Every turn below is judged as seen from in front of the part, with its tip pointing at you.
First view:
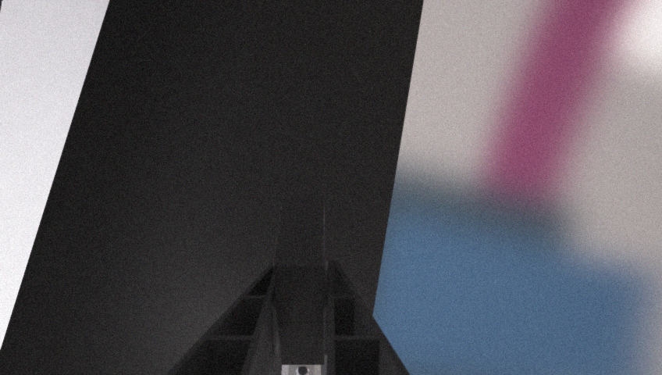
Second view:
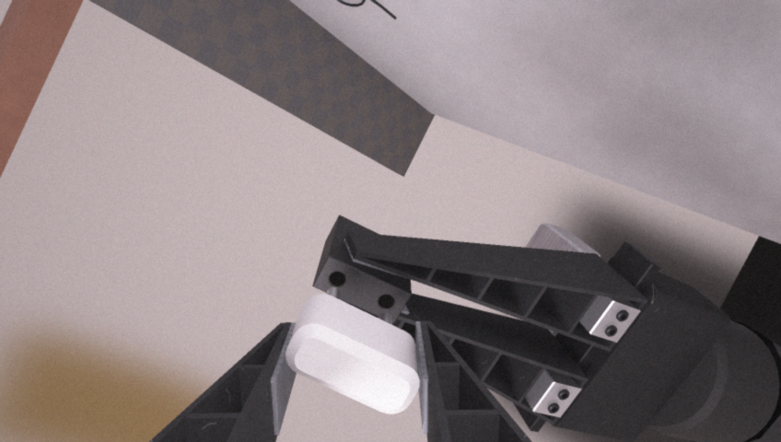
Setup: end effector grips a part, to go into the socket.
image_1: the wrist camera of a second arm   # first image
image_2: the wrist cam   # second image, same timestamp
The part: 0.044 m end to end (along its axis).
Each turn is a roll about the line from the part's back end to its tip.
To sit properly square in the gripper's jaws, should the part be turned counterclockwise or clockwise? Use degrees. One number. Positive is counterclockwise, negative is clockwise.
-28
